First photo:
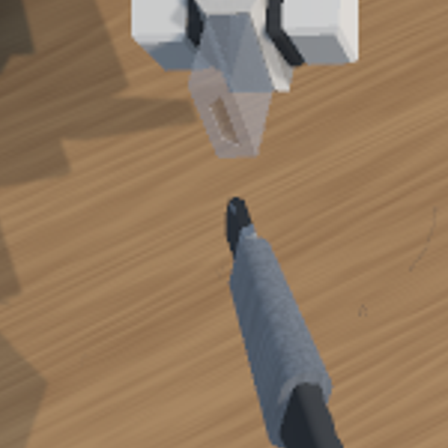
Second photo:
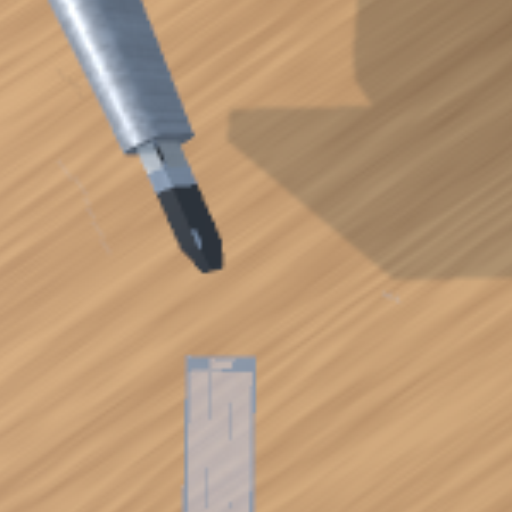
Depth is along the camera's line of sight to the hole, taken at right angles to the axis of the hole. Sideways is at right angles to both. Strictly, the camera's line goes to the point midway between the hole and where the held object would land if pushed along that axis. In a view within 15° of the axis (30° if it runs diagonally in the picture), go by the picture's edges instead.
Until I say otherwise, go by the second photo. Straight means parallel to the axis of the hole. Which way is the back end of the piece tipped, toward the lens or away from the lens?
Toward the lens
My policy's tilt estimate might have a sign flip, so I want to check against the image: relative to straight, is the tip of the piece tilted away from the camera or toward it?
The tip is tilted away from the camera.
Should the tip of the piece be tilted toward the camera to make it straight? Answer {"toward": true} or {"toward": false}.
{"toward": true}
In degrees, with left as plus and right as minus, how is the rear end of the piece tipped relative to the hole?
+25°
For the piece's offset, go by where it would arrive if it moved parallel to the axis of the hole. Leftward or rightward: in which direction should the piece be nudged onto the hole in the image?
Rightward
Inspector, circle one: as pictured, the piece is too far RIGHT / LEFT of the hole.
Left
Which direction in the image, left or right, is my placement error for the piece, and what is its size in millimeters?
Left, 1 mm
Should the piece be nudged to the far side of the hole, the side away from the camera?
No
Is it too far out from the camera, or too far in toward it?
Too far out from the camera, 6 mm.
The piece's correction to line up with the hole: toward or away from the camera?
Toward
